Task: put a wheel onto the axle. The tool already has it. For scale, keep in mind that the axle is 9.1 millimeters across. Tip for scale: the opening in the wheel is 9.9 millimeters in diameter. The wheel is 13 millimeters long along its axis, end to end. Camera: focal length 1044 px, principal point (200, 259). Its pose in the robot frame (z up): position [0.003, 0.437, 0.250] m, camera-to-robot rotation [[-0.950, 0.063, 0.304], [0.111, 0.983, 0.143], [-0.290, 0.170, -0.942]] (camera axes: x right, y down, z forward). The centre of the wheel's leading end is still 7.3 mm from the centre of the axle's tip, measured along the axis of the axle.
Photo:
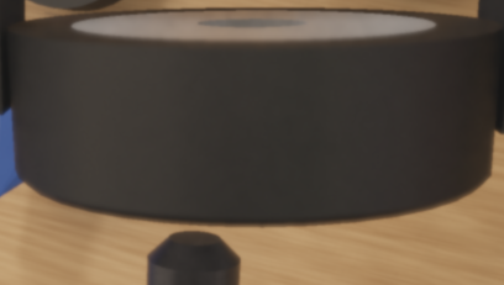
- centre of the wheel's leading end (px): (251, 167)
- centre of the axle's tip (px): (194, 237)
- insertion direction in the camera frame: [-0.04, 0.95, 0.30]
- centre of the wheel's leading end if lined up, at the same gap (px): (197, 163)
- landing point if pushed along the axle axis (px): (247, 242)
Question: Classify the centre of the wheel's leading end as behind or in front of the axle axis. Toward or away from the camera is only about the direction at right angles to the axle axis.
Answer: in front
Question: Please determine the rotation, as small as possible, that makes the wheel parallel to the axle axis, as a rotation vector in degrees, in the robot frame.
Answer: [1, 0, -2]
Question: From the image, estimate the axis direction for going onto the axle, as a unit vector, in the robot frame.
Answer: [0.19, 0.98, -0.10]
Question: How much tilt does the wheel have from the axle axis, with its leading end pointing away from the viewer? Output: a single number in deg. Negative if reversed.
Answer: 0.1
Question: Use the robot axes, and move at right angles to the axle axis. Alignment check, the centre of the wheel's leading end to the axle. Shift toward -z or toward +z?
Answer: +z
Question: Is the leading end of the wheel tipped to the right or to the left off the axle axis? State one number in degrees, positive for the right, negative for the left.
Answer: 2.6
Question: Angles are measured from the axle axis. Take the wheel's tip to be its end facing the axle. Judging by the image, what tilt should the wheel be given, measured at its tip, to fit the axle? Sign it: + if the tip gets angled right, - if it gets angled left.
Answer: -2.6°
